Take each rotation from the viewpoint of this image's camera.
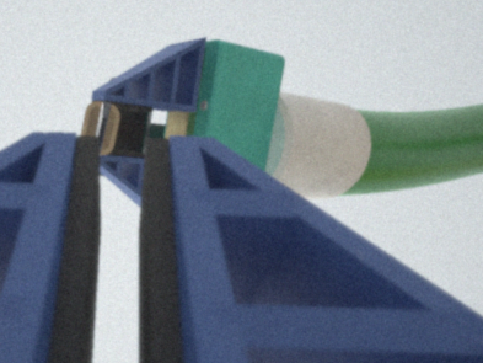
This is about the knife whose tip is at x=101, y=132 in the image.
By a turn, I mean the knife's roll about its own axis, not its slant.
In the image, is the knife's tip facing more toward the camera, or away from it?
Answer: Toward
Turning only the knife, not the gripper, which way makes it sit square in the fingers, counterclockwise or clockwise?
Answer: Counterclockwise
